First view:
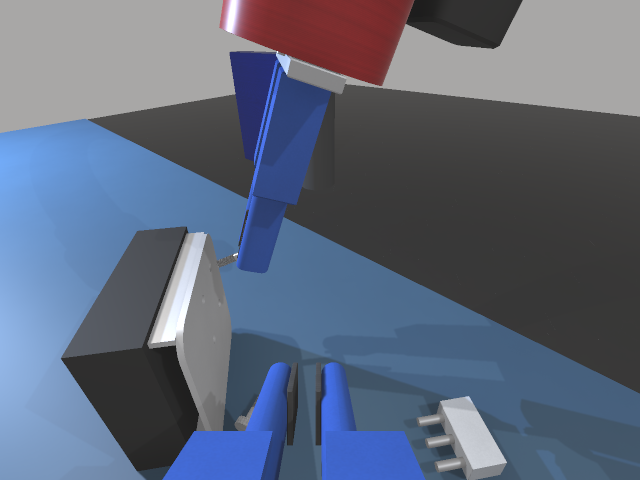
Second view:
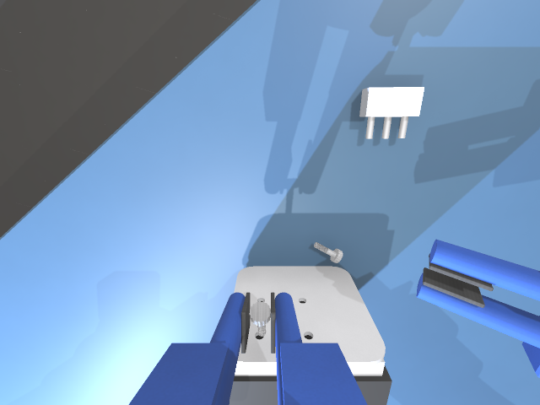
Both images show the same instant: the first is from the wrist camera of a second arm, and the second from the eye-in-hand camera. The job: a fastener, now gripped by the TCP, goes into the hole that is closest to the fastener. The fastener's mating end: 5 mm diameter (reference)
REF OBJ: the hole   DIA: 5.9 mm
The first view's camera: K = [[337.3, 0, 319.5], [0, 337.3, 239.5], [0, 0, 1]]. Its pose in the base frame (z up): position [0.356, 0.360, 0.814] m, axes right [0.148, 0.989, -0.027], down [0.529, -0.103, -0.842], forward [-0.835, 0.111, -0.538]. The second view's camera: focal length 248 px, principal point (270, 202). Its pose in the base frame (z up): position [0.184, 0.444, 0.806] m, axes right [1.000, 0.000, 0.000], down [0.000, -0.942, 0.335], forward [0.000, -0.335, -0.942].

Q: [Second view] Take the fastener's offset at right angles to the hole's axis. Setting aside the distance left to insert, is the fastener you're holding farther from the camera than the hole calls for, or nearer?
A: Nearer
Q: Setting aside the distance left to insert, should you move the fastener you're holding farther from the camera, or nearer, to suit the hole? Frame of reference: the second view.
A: Farther
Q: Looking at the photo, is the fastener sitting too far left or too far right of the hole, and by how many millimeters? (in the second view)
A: Too far right, 2 mm
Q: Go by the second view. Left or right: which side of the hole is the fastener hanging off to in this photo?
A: right
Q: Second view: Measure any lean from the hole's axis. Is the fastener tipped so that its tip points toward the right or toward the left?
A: Its tip points toward the right.
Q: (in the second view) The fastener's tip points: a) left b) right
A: b
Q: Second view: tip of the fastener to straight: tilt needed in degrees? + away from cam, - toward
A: -18°
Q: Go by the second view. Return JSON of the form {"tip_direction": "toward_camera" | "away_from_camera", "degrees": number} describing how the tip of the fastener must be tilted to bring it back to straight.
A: {"tip_direction": "toward_camera", "degrees": 18}
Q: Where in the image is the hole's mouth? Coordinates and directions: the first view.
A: (210, 267)
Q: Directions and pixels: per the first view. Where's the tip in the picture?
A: (218, 264)
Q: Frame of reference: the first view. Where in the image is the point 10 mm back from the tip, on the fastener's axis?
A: (232, 258)
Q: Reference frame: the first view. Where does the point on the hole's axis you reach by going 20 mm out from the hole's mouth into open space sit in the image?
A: (242, 263)
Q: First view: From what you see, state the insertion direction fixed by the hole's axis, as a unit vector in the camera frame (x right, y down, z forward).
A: [-0.99, 0.10, -0.11]
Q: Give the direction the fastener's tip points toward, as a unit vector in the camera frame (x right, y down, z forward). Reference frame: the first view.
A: [-0.93, 0.37, 0.04]
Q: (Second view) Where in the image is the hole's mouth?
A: (259, 335)
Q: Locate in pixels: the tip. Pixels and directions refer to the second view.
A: (262, 332)
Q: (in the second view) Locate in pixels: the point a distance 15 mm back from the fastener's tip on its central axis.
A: (260, 320)
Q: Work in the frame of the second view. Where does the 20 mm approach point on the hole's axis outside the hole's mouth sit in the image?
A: (259, 310)
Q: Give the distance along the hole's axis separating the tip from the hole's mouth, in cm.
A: 0.5
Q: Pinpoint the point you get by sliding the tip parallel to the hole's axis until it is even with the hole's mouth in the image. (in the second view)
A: (262, 339)
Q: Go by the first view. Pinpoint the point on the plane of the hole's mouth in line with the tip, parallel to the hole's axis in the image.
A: (209, 265)
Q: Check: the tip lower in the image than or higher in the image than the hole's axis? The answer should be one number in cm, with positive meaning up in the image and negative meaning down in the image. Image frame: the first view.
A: 0.1
